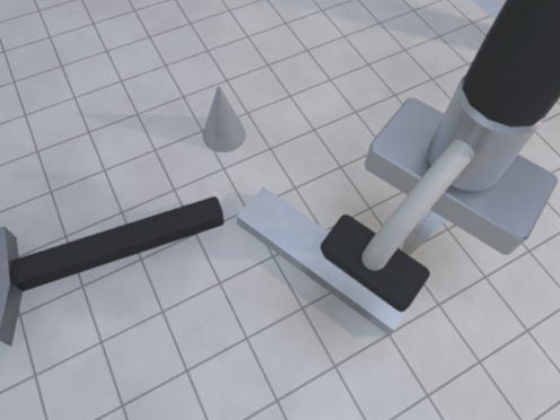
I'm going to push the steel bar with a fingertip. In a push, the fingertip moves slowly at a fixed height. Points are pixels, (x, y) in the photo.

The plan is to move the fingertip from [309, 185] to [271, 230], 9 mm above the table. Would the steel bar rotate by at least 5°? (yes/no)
yes
